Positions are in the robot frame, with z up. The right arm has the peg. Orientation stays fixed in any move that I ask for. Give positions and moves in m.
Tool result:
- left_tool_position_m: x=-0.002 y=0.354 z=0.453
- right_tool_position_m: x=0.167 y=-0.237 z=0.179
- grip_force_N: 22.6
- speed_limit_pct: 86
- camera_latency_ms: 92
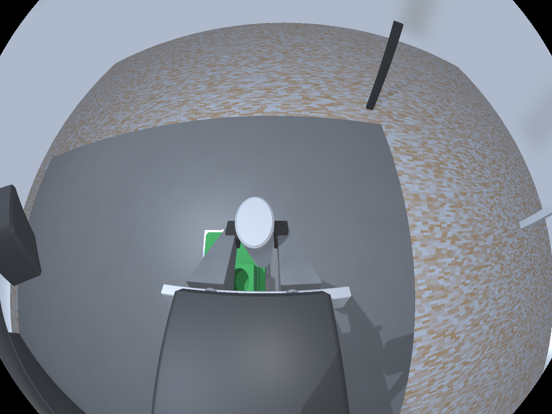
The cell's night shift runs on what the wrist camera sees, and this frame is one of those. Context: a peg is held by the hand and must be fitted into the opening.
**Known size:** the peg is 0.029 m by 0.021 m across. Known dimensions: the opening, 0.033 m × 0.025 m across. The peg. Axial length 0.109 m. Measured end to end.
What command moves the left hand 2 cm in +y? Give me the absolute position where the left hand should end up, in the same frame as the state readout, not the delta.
x=-0.002 y=0.374 z=0.453
